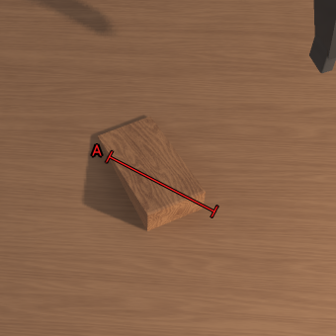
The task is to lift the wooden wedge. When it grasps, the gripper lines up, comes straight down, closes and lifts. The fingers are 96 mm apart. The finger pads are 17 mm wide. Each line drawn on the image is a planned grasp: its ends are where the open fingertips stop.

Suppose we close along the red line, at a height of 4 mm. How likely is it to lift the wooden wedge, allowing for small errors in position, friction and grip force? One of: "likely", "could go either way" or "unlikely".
unlikely
